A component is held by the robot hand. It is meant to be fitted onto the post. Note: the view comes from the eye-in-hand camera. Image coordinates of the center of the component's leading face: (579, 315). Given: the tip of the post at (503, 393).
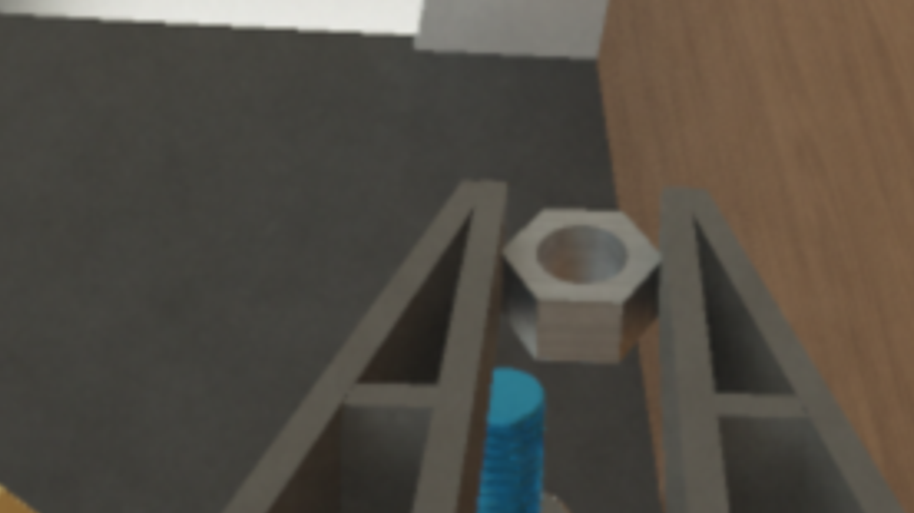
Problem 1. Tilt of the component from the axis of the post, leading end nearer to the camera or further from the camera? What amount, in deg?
5° further
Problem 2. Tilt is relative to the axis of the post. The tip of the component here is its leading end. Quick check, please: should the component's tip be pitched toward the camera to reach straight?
Yes
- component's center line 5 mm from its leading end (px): (582, 255)
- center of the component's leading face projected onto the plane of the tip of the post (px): (575, 399)
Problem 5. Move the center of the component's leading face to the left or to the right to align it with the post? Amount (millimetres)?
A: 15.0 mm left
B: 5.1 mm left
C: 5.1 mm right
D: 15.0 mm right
B
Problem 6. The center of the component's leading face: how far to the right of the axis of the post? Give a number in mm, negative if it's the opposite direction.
5.1
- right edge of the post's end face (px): (544, 394)
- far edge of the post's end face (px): (505, 367)
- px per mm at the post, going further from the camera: 9.2
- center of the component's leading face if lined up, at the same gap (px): (506, 309)
